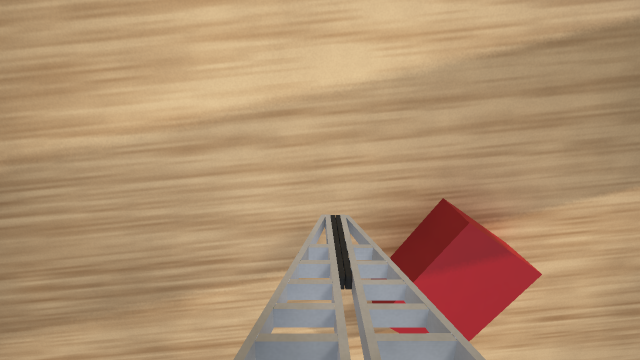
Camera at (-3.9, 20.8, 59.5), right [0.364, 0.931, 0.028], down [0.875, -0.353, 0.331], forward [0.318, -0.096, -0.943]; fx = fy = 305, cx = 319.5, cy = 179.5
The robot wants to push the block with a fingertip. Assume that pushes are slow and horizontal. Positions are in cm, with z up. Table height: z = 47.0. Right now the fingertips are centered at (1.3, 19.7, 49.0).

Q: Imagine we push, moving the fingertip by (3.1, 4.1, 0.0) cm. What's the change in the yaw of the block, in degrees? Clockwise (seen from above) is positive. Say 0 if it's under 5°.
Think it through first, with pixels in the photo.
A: The push goes from (334, 219) to (458, 248).
In the photo, it goes mostly right.
The center of mass is at (445, 279). Projected to the push's height, it's at (453, 291).
The push's line passes above the center of mass.
Pushing right, above the center of mass, turns it clockwise.
Answer: 21
